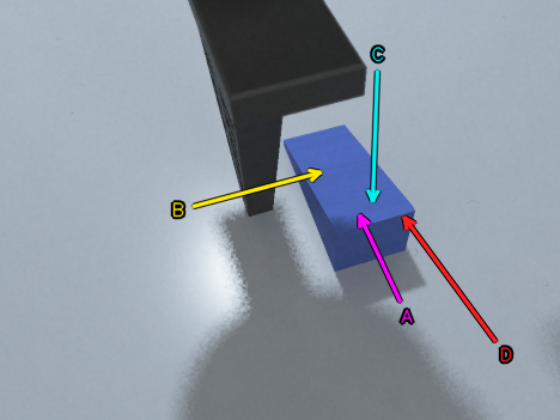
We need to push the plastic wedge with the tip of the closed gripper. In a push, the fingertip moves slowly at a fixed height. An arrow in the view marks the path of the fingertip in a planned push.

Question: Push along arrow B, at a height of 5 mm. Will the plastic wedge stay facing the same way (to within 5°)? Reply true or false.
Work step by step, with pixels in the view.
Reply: The push goes from (193, 206) to (319, 172).
In the view, it goes mostly right.
The center of mass is at (348, 196). Projected to the push's height, it's at (347, 200).
The push's line passes above the center of mass.
Pushing right, above the center of mass, turns it clockwise.
Answer: false
